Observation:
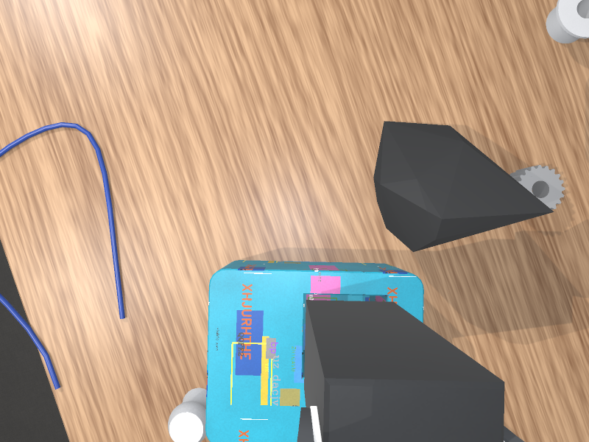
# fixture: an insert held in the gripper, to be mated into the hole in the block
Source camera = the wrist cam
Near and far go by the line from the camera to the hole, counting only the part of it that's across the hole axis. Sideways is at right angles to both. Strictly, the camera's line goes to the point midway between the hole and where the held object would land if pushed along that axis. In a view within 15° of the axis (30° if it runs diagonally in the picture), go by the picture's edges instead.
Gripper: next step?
It's lined up and straight, so guide it straight in.
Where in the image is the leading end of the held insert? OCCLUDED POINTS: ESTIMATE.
[348, 344]
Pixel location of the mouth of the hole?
[345, 337]
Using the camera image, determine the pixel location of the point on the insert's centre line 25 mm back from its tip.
[357, 360]
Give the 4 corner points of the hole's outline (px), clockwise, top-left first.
[304, 294], [387, 296], [386, 379], [302, 378]
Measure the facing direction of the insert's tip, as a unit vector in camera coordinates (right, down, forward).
[-0.01, 0.01, 1.00]
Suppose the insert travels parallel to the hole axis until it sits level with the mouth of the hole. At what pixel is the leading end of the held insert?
[345, 337]
